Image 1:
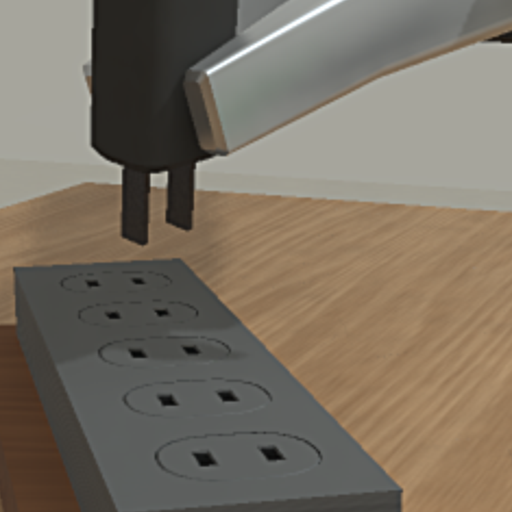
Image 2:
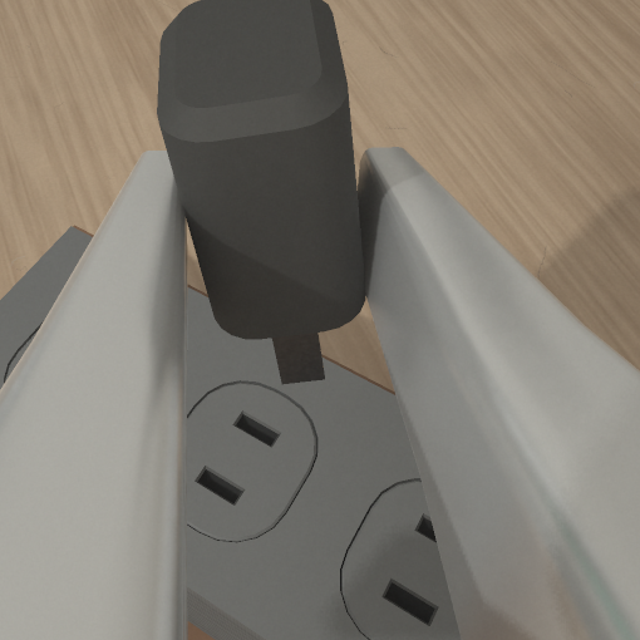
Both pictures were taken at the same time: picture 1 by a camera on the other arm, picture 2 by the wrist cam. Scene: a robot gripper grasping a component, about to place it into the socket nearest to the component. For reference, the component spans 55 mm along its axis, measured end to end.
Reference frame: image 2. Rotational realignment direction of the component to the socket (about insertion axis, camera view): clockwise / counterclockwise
clockwise

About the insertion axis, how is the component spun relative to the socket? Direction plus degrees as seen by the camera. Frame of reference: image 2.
CCW 34°

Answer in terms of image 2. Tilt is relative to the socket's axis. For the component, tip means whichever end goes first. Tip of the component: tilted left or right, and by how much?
Right by 10°

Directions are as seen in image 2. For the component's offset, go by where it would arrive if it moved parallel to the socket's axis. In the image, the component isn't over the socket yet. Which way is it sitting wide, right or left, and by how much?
Right, 9 mm

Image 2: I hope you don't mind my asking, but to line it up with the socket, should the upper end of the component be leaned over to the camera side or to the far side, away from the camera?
Camera side

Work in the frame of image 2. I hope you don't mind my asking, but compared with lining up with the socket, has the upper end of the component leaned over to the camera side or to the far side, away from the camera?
Far side

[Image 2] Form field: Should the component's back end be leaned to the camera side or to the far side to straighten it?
The back end should be leaned 4° to the camera side.

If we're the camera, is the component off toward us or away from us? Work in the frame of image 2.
away from us

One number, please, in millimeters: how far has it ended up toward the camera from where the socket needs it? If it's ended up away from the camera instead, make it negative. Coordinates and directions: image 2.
-3 mm

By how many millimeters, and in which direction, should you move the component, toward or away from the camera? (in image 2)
3 mm toward the camera
